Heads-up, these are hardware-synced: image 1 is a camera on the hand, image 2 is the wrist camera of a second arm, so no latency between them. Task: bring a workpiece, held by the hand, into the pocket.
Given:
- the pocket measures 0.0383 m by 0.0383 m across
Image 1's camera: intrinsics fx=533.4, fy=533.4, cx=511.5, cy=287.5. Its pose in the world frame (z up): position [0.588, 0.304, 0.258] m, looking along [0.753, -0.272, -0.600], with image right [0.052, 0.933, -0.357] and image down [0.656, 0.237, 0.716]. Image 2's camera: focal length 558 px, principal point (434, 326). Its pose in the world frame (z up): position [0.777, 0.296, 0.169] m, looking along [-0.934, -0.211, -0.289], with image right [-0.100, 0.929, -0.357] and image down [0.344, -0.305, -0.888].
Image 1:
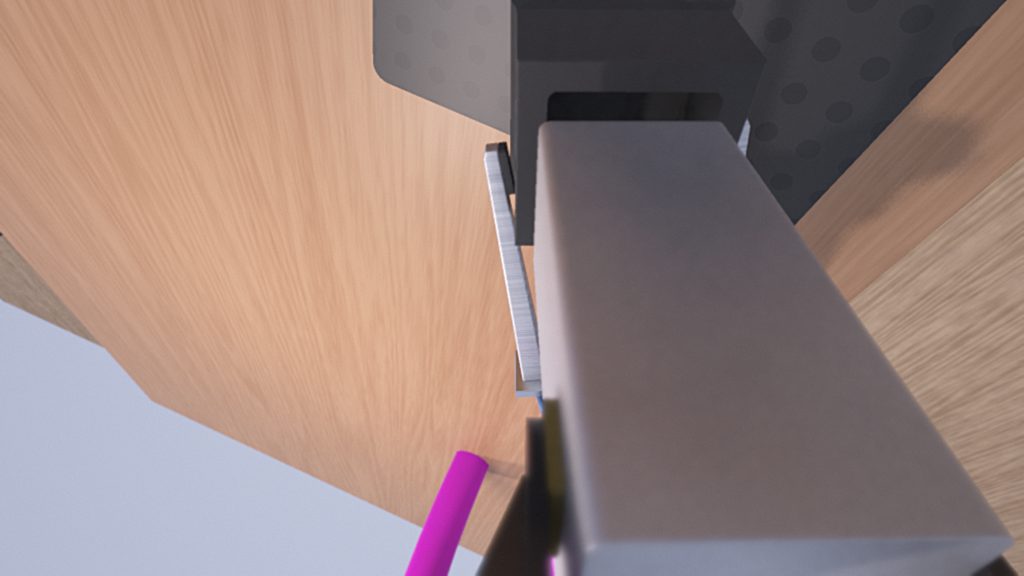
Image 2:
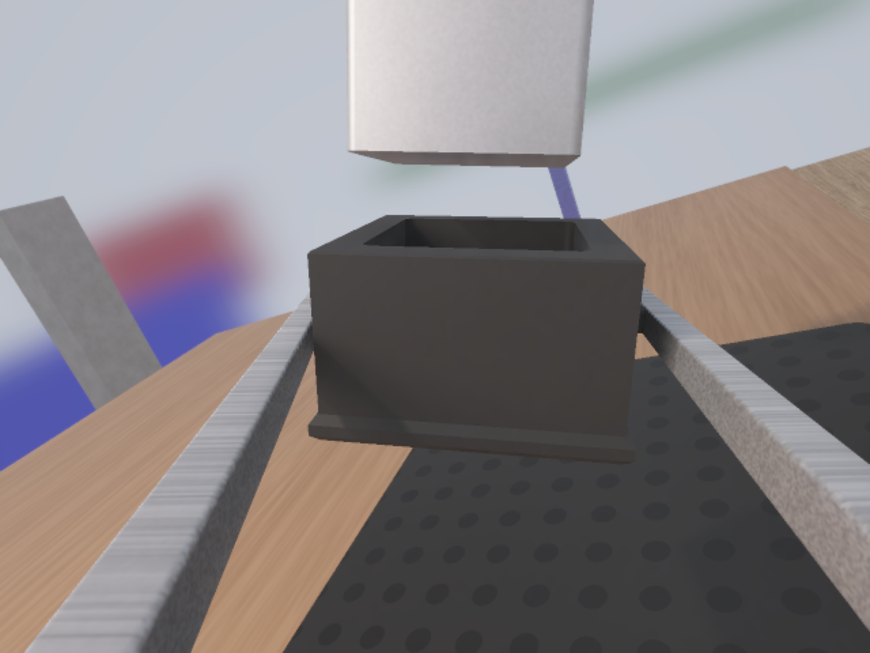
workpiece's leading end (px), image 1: (619, 201)
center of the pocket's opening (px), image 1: (622, 167)
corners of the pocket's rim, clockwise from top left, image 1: (547, 91), (725, 92), (683, 229), (540, 228)
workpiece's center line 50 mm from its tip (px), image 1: (672, 378)
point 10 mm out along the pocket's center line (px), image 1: (629, 192)
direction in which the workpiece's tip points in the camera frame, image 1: [-0.01, -0.67, 0.75]
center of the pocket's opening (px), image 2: (482, 231)
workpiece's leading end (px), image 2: (470, 160)
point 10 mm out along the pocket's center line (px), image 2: (483, 179)
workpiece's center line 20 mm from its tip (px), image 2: (475, 45)
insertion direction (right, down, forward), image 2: [0.00, 0.95, 0.31]
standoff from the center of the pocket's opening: 13.4 mm
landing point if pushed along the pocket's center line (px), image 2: (469, 231)
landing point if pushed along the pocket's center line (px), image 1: (612, 167)
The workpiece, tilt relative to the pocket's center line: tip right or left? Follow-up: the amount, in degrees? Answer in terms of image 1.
left, 2.4 degrees
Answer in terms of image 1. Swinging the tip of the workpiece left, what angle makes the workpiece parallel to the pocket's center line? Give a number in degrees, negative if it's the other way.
-2.4
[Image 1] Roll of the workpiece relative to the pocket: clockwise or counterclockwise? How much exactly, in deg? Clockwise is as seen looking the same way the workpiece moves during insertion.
0.0 degrees
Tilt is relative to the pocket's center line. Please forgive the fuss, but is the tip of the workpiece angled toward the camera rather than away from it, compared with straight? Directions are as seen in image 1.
No
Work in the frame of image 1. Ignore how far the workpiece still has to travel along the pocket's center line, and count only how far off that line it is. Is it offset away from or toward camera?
Toward
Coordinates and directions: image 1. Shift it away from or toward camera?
Away
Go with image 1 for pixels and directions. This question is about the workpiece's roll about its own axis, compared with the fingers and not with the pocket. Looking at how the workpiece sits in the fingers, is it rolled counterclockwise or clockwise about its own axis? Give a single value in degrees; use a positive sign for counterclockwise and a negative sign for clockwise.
0.1
